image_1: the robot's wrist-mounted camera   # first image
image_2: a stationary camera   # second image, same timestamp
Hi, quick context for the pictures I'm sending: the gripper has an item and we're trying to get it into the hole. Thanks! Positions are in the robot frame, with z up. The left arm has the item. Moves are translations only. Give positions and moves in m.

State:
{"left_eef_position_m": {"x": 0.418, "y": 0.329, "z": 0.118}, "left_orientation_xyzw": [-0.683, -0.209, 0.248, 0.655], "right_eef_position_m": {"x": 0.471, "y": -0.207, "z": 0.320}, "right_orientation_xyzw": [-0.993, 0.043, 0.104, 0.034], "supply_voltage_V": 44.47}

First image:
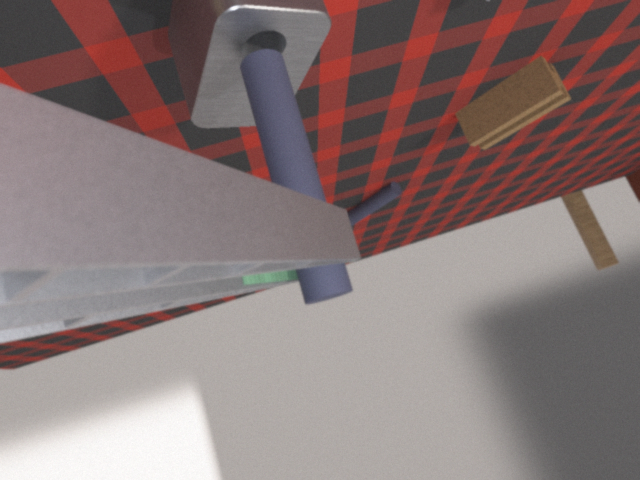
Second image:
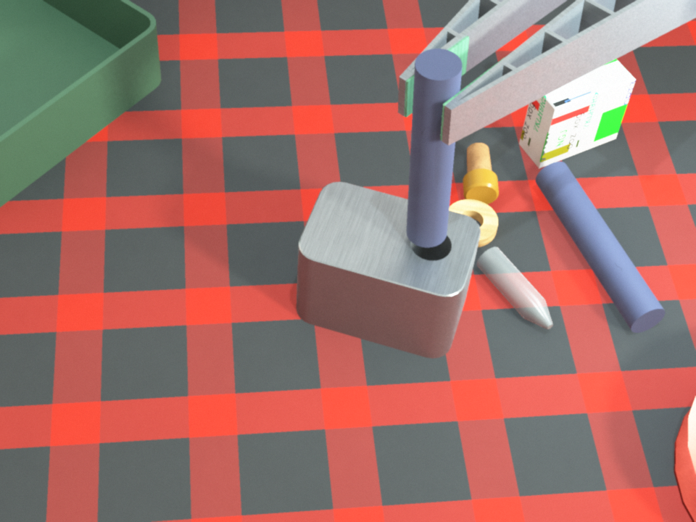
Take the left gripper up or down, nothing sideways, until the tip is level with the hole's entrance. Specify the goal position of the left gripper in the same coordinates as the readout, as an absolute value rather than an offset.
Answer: {"x": 0.418, "y": 0.329, "z": 0.113}
